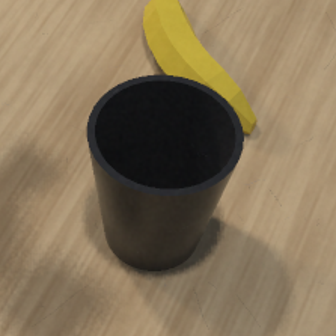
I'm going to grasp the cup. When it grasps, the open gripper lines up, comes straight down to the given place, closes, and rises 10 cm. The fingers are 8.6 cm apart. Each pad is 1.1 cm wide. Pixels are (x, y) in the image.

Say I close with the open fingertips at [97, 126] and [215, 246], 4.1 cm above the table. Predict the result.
It's held firmly, and lifts cleanly.
